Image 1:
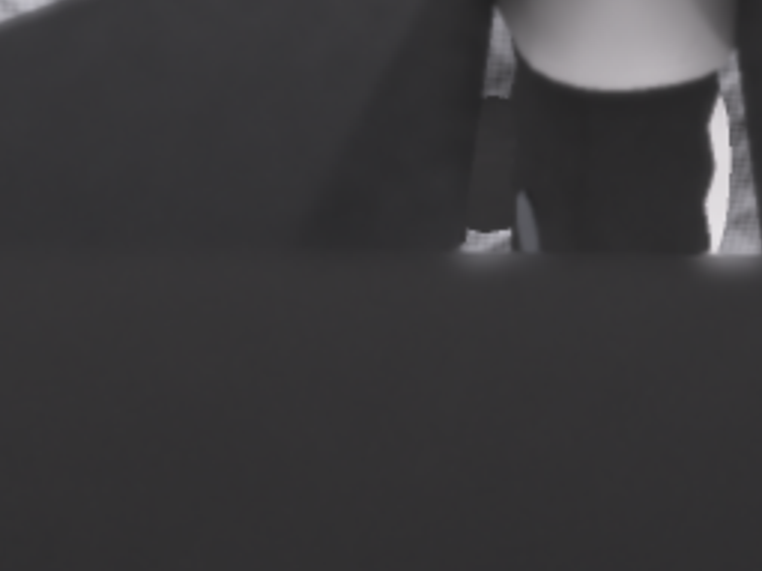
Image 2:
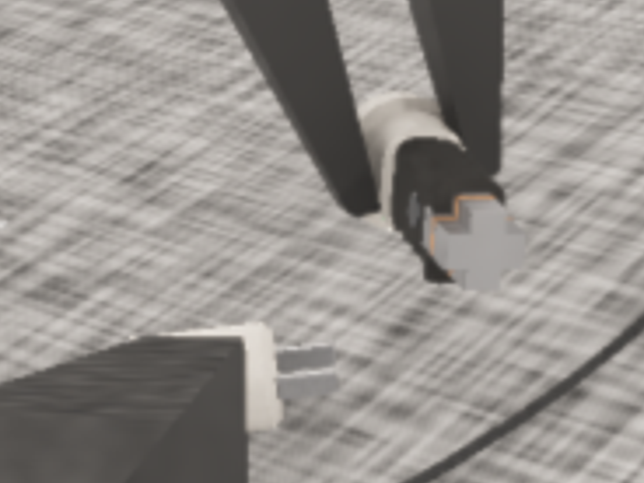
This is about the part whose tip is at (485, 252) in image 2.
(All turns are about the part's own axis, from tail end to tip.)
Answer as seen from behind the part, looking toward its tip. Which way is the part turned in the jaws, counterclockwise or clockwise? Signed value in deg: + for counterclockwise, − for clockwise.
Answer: 18
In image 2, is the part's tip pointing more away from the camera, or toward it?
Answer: toward
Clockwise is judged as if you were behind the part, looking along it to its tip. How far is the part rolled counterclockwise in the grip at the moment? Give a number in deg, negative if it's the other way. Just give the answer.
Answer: 18
